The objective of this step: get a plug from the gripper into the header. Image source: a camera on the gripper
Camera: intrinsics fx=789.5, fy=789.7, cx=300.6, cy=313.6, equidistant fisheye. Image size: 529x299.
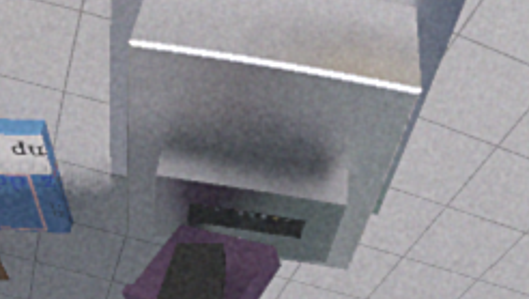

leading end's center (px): [230, 243]
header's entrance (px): [245, 220]
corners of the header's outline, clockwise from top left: [188, 202], [306, 220], [300, 238], [186, 221]
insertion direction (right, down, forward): [0.06, -0.85, 0.53]
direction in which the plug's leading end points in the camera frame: [0.45, -0.72, 0.52]
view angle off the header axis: 52°
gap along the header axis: 3.9 mm
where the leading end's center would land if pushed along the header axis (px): [233, 225]
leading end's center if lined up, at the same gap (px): [243, 239]

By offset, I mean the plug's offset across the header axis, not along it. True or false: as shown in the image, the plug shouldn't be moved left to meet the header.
True

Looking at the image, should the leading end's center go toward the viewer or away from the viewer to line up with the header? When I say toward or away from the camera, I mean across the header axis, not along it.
toward

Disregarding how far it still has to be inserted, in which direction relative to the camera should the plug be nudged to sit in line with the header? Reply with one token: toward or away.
toward

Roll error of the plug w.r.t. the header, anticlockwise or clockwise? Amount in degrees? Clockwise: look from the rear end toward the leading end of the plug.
23° anticlockwise

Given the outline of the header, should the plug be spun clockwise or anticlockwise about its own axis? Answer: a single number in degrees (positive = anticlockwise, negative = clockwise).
-23
